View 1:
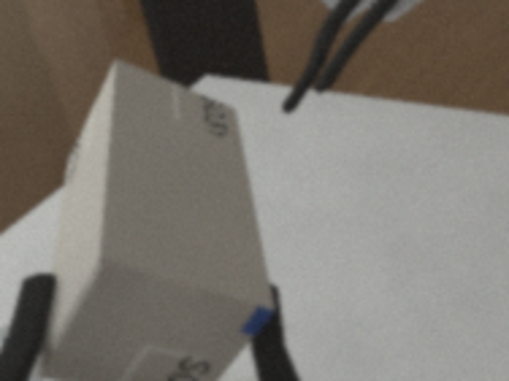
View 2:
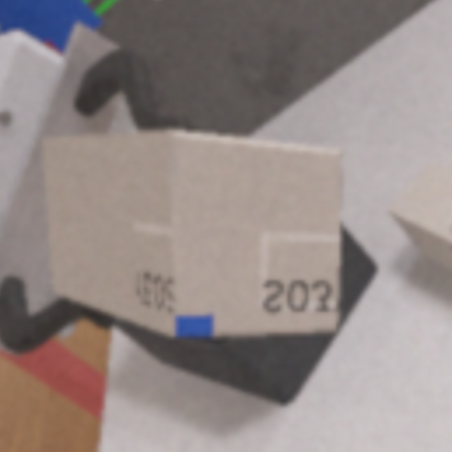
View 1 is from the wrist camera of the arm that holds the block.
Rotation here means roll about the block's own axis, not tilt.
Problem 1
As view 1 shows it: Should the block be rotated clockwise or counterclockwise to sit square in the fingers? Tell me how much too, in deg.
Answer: Counterclockwise, 24 deg

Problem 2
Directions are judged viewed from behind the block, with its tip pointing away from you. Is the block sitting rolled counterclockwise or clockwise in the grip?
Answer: Clockwise

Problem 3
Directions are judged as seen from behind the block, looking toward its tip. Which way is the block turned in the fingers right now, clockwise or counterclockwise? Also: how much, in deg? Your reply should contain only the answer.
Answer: Clockwise, 24 deg

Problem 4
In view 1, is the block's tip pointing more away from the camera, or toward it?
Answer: Away
